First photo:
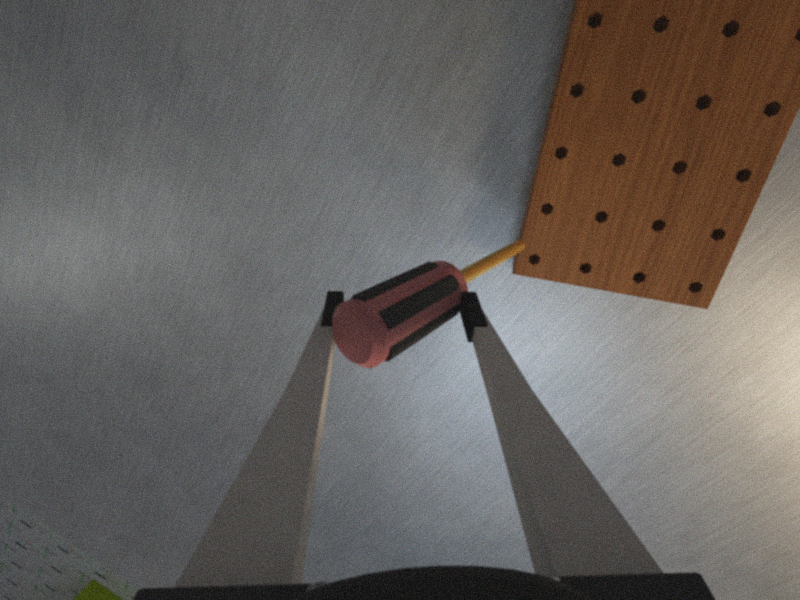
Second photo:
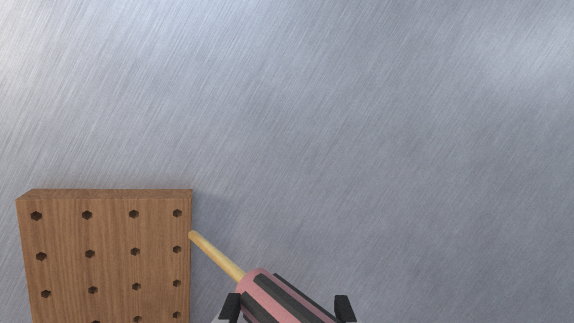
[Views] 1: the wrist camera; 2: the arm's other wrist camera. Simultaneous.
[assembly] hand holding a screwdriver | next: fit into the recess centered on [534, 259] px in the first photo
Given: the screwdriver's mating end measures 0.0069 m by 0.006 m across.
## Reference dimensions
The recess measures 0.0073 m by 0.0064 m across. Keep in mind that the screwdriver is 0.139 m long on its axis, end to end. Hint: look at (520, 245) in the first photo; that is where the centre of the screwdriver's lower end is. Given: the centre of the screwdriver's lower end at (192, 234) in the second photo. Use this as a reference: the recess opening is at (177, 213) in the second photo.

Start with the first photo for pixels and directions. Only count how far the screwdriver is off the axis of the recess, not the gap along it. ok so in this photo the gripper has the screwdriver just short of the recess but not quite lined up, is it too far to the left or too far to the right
too far to the left
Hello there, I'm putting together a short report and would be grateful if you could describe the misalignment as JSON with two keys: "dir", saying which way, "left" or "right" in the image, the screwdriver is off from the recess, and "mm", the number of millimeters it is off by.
{"dir": "left", "mm": 10}
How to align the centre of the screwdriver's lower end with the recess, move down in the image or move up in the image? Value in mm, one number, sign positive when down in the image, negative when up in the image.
12
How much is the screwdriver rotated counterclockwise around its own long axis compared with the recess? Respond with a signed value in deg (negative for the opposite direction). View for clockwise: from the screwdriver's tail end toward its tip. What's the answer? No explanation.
5
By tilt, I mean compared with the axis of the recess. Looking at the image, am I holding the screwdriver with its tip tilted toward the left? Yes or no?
No
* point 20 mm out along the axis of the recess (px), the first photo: (536, 269)
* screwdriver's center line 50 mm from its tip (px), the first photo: (479, 267)
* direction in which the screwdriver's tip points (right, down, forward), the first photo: [0.61, -0.32, 0.73]
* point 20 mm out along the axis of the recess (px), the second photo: (175, 225)
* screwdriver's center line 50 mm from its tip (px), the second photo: (224, 262)
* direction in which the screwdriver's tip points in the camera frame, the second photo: [-0.63, -0.19, 0.75]
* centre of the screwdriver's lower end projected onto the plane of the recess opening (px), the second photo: (192, 225)
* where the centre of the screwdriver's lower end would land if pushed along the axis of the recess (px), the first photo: (519, 239)
